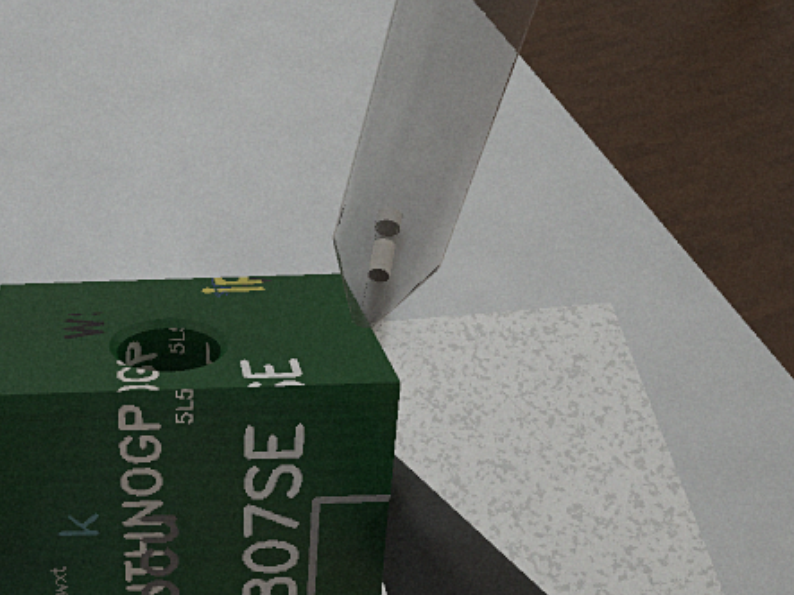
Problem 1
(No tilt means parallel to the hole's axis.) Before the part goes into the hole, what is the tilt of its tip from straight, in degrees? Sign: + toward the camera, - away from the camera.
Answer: -16.4°

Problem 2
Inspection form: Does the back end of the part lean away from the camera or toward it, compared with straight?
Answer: The back end leans 16.4° toward the camera.

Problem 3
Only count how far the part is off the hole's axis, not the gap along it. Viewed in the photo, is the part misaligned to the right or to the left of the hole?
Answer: Right

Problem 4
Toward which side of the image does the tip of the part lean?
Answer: Left

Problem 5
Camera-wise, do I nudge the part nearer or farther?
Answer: farther
